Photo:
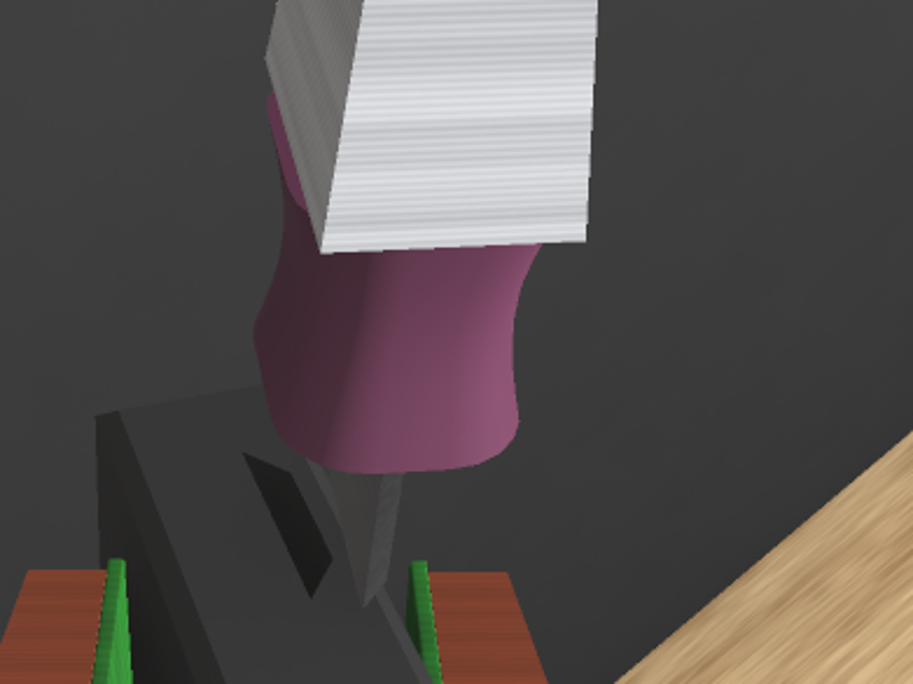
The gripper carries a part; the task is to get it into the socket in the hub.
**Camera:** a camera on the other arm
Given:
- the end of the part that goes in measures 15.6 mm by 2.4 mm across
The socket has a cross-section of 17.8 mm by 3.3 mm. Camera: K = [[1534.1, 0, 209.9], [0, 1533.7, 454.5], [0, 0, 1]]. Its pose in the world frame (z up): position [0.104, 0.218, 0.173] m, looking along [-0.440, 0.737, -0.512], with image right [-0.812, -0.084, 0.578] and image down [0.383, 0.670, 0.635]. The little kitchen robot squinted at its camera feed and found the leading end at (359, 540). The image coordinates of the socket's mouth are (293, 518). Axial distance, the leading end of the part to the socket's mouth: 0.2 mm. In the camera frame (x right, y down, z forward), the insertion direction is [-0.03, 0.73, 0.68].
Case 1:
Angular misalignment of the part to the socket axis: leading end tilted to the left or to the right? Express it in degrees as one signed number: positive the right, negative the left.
0
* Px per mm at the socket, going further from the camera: 8.6
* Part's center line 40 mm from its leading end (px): (417, 111)

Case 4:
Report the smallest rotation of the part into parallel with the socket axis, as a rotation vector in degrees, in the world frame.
[0, 0, 0]
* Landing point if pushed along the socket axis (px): (358, 542)
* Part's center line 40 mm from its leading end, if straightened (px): (417, 111)

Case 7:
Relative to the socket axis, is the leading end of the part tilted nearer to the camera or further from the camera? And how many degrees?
0 degrees
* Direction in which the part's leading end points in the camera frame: [-0.03, 0.73, 0.68]

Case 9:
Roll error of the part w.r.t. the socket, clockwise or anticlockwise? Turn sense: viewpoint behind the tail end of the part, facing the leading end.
Clockwise

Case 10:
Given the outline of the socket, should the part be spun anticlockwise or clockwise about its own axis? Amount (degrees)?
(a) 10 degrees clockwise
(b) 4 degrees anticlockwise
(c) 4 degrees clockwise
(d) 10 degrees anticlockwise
d

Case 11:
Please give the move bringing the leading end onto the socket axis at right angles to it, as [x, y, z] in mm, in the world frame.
[2.8, 0.5, -5.2]
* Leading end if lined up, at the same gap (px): (293, 517)

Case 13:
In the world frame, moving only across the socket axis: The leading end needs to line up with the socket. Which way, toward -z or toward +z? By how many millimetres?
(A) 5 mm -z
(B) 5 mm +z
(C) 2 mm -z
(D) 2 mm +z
A

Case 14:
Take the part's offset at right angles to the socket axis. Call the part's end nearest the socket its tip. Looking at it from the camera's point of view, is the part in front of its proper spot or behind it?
front
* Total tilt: 0 degrees
